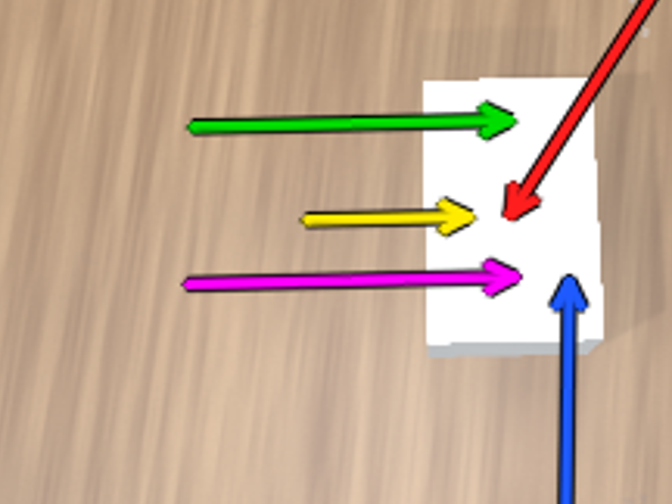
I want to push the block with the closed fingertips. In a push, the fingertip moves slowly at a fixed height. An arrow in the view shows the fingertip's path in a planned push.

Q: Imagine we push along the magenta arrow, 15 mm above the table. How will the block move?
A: It slides, and turns counterclockwise by about 30° (seen from above).
